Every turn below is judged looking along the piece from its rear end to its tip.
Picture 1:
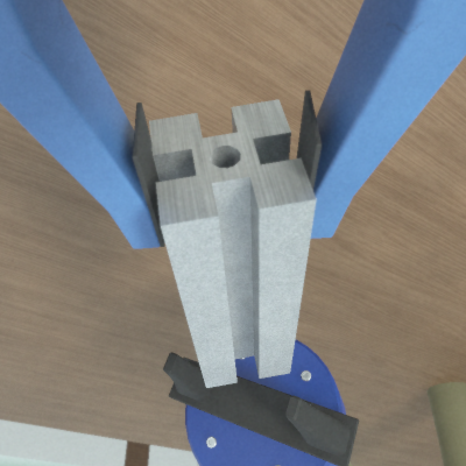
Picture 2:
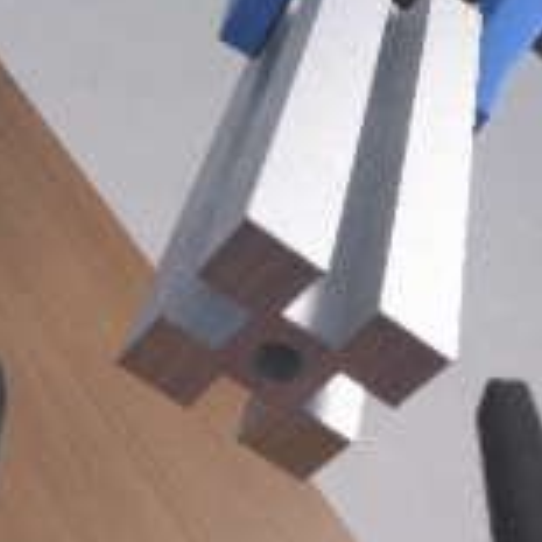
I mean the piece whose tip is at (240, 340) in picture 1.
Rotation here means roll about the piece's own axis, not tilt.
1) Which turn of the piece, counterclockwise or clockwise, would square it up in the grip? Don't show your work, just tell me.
clockwise
